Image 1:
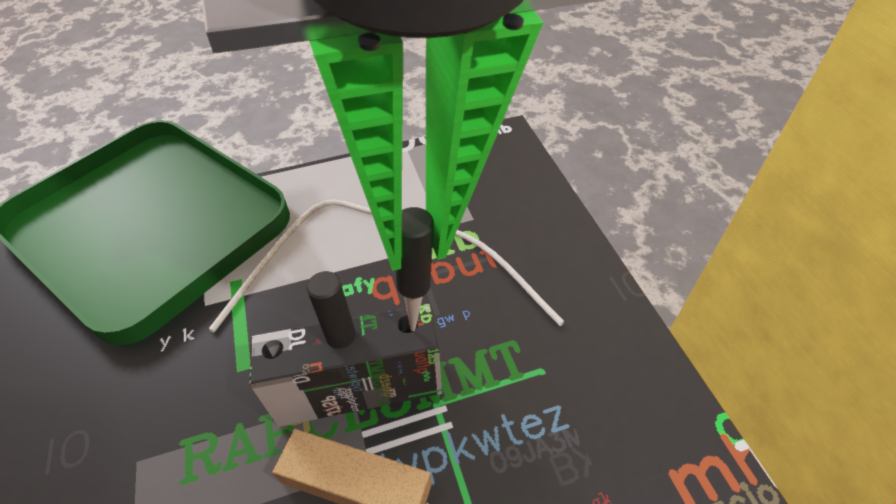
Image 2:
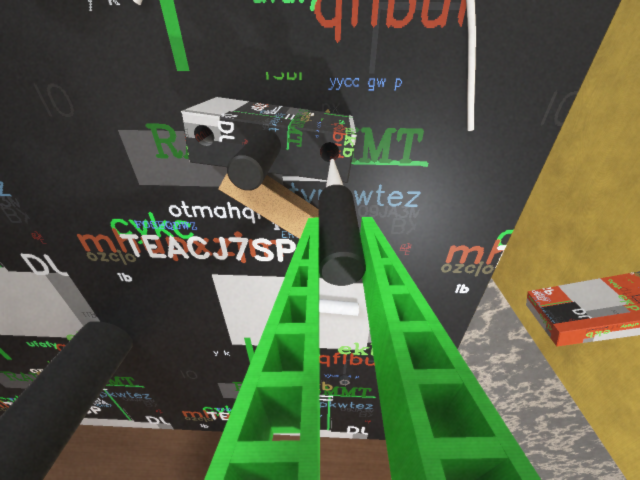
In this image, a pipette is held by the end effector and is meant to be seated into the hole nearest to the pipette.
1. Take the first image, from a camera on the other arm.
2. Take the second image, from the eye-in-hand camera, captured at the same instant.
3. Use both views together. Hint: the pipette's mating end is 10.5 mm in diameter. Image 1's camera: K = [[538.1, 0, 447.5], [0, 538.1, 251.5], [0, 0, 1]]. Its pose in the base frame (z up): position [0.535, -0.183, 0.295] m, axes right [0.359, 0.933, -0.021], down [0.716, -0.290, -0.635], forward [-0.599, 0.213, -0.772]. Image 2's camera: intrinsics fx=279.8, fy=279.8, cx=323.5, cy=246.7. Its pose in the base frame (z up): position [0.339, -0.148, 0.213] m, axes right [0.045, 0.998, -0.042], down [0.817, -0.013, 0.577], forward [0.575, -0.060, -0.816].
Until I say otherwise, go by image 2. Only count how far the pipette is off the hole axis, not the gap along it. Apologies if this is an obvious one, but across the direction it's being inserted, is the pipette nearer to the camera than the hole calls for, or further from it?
further

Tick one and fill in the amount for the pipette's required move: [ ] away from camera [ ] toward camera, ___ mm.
Toward camera, 4 mm

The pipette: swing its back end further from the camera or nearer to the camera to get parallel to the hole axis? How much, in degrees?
Nearer, 4 degrees

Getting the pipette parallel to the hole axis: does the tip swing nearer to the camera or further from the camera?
Further

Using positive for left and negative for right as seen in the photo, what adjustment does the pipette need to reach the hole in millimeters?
+2 mm

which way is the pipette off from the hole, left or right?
right
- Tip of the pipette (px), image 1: (413, 329)
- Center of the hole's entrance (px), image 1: (407, 324)
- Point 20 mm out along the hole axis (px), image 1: (404, 302)
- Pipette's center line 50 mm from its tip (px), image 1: (413, 275)
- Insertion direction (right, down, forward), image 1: [0.02, 0.64, 0.77]
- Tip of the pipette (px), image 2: (332, 160)
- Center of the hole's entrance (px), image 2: (329, 152)
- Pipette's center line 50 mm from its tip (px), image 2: (336, 208)
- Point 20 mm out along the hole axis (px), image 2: (328, 164)
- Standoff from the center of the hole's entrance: 1 mm
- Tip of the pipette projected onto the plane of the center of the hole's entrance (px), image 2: (332, 160)
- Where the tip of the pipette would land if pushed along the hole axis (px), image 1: (413, 330)
